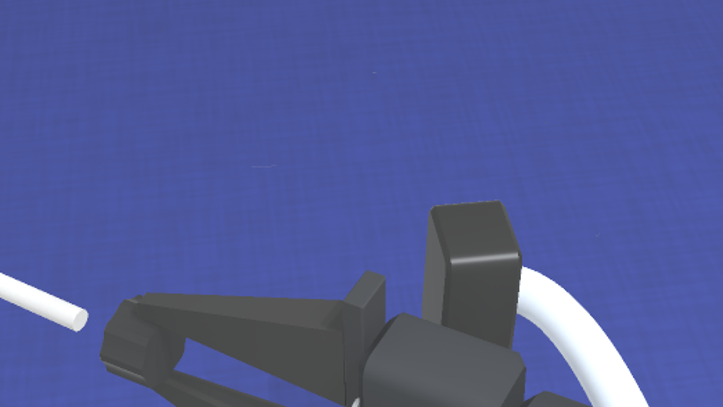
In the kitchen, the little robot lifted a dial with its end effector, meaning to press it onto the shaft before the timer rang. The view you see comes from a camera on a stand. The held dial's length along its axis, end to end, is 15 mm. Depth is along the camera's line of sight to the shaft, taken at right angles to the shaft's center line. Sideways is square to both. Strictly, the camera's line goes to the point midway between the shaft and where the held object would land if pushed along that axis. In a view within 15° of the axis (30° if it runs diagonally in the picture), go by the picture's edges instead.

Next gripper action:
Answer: Swing the dial's tail end 2 degrees down in the image, pivoting on its leading end. Move the dial 1.8 mm down in the image and 2.6 mm farther from the camera. Then push it straight on.
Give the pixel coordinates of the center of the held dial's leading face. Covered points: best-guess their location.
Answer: [123, 332]
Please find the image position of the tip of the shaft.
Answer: [80, 320]
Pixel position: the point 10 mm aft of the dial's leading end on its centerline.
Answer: [152, 343]
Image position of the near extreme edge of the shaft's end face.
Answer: [74, 318]
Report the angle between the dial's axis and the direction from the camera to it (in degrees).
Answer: 62
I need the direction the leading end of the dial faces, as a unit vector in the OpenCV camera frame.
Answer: [-0.91, -0.26, 0.34]
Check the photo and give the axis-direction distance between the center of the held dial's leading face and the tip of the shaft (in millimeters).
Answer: 16.8
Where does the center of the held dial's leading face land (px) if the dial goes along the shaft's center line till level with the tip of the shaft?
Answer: [78, 313]
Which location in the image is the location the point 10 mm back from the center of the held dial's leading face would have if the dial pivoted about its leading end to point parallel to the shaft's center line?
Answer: [151, 345]
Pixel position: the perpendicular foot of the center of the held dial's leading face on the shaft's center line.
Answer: [125, 340]
